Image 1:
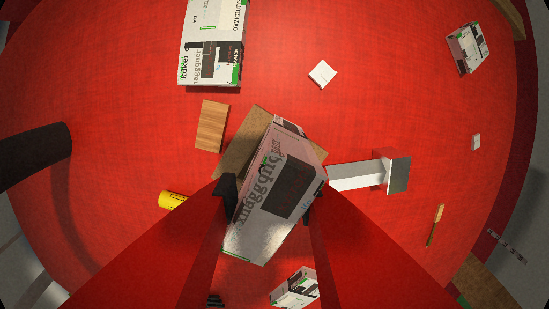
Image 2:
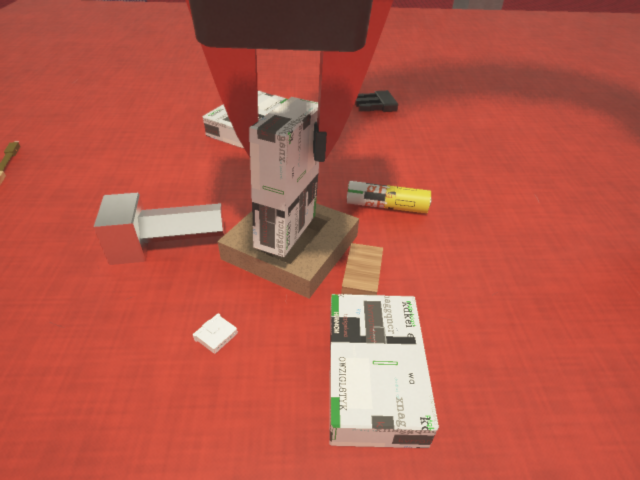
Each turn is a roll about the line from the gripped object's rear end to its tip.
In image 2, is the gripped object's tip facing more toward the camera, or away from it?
away

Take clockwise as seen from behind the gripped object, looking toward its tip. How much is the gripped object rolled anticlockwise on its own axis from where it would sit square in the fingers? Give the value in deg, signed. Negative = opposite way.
-26.4
